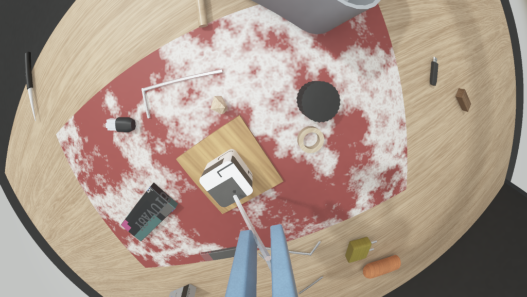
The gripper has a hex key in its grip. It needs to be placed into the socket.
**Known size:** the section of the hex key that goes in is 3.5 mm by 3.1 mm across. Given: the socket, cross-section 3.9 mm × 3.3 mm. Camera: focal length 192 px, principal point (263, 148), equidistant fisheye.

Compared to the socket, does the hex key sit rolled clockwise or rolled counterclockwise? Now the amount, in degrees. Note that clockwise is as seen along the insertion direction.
Can't tell exactly from this view: somewhere between 35 degrees clockwise and 34 degrees counterclockwise. A closer look or another angle would help.

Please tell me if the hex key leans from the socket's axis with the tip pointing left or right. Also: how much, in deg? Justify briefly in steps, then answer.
Tip at (235, 196)
50 mm back along its center line: (250, 227)
If it were straight, that would be at (230, 239)
The difference has a component of 18.8 px right
At about 1.6 px/mm, that's 18.8 / 1.6 = 11.8 mm
Its rear end leans asin(11.8 / 50) = 14° that way, so its tip points left
Final answer: 14 degrees left

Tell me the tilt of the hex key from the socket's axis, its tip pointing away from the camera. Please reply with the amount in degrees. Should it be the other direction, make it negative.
13

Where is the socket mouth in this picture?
(234, 191)

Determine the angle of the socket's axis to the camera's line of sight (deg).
33

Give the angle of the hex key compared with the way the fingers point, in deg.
23

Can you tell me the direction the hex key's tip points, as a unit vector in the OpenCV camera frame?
[-0.32, -0.15, 0.93]

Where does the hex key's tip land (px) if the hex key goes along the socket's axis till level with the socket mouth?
(235, 192)

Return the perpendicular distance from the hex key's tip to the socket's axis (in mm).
1.1
